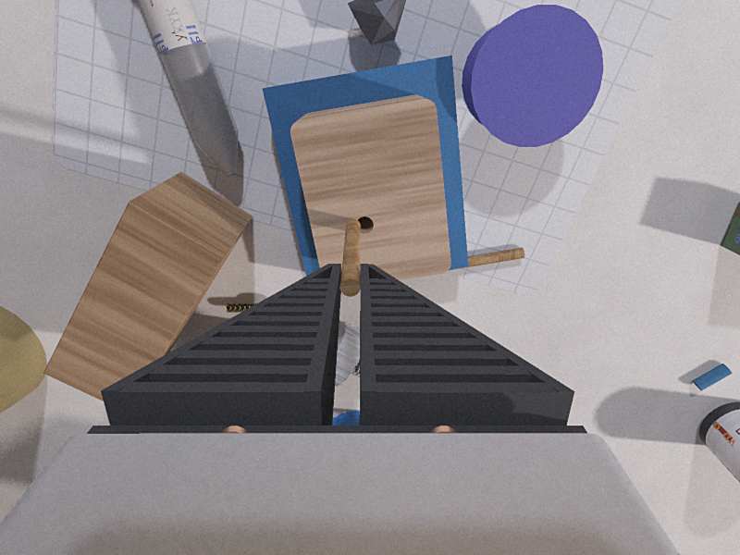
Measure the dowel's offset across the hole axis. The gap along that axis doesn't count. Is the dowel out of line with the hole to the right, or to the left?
left

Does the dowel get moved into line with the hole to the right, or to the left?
right

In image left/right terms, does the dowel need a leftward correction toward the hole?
No
